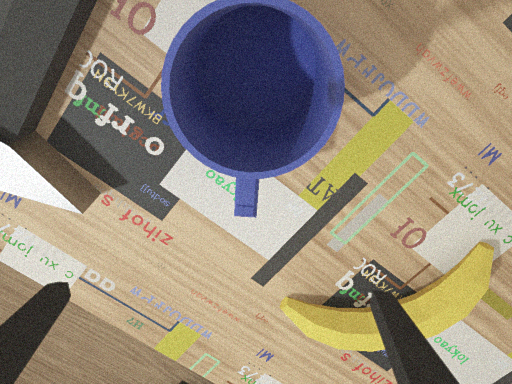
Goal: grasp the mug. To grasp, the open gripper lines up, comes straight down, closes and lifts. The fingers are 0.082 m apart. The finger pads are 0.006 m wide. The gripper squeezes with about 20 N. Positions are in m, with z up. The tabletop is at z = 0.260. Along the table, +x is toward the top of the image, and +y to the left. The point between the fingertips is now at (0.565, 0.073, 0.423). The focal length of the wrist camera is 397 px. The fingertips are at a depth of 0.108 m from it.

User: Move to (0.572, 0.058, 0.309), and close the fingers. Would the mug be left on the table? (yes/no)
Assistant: no

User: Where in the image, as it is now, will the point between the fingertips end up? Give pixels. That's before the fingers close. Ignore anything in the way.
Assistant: (269, 142)

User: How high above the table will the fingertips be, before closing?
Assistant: 0.049 m

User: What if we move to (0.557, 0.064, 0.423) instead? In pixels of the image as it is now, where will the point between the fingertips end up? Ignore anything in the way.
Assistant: (252, 315)
